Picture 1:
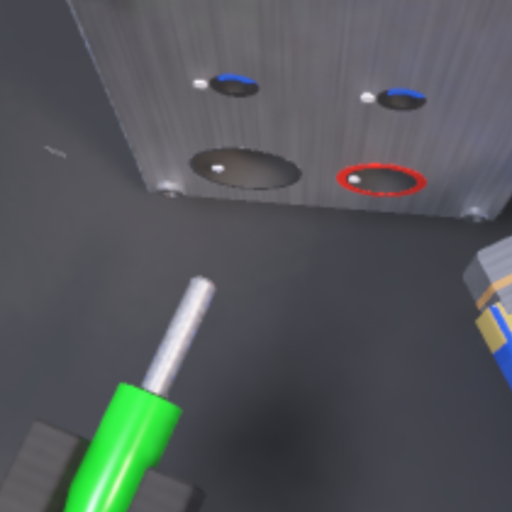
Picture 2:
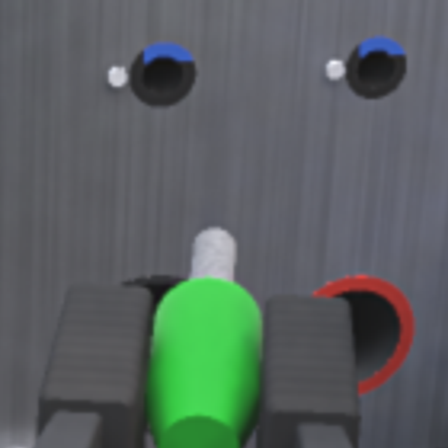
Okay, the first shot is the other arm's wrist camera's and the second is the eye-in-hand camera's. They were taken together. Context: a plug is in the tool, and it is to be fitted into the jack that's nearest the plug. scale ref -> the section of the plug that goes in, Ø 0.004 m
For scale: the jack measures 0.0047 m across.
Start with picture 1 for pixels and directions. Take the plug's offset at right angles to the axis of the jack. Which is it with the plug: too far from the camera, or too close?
Too far from the camera, 8 mm.
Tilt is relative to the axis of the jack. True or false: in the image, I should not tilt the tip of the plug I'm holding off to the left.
False
